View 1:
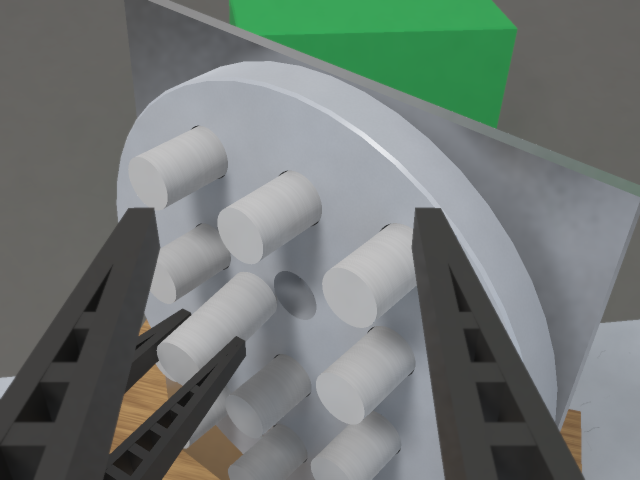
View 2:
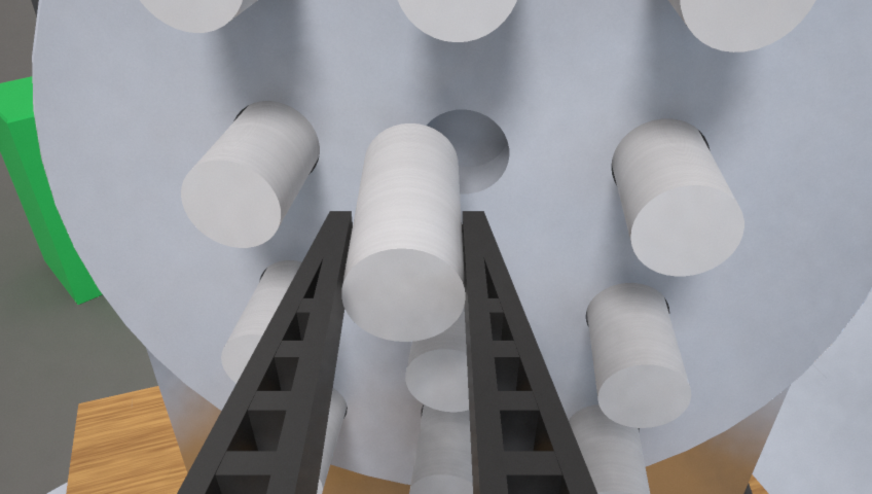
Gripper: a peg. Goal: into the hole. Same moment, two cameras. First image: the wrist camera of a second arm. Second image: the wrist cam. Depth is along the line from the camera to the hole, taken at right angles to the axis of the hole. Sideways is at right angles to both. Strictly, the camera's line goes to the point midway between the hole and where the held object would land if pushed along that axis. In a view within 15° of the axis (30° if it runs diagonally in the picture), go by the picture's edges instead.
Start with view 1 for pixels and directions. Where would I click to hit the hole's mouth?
[294, 295]

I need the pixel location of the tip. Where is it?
[254, 294]

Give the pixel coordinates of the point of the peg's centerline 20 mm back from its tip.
[224, 323]

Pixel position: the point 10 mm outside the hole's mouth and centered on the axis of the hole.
[278, 307]

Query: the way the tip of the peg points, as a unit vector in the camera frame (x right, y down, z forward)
[0.55, -0.54, 0.64]

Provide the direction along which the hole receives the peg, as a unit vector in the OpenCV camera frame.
[0.63, -0.46, 0.63]

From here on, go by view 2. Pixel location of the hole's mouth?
[462, 153]

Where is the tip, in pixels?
[411, 166]

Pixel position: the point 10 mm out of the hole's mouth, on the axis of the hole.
[459, 172]

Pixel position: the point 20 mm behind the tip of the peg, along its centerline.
[408, 214]

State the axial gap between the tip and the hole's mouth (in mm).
11.8

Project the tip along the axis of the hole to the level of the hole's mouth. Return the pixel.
[417, 144]

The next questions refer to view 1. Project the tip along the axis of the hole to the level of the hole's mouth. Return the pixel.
[274, 280]

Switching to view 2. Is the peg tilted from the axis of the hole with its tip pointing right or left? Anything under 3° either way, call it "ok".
Left

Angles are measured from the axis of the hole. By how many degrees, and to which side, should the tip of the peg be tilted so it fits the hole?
7° to the right

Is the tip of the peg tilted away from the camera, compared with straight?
No

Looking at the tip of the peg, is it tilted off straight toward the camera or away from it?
Toward

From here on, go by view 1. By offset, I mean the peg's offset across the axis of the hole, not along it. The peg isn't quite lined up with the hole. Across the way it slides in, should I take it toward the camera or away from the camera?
toward

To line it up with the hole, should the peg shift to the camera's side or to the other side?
the camera's side
